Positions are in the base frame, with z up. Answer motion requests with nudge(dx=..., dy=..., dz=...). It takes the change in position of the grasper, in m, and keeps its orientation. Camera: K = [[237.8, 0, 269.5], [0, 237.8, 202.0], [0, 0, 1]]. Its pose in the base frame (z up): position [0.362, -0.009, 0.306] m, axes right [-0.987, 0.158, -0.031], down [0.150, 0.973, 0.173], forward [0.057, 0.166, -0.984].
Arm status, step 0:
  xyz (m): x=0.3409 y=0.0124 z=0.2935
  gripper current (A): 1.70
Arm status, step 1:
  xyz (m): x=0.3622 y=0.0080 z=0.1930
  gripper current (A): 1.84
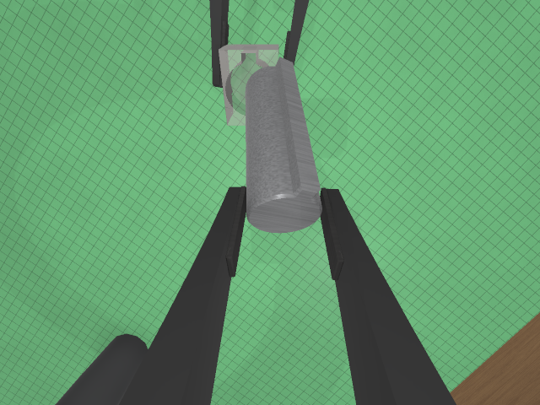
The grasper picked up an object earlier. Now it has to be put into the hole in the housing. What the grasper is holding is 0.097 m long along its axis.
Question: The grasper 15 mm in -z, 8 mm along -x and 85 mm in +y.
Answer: nudge(dx=-0.0080, dy=0.0850, dz=-0.0150)
